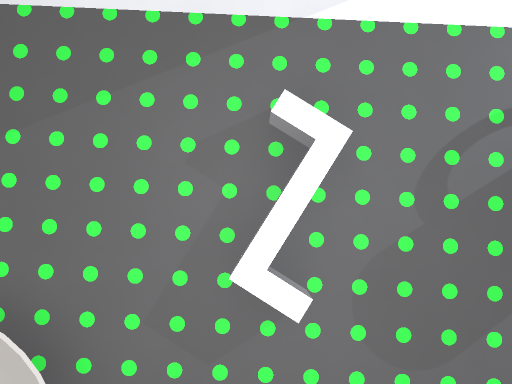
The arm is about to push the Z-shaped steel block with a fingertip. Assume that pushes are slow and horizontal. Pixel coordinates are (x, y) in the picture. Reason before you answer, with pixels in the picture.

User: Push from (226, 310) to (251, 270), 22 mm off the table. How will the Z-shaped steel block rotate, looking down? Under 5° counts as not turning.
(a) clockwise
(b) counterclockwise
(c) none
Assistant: Center of mass: (289, 204)
Looking along the push, its line passes 1 mm right of the center of mass.
That leaves almost no lever to turn it.
Answer: c
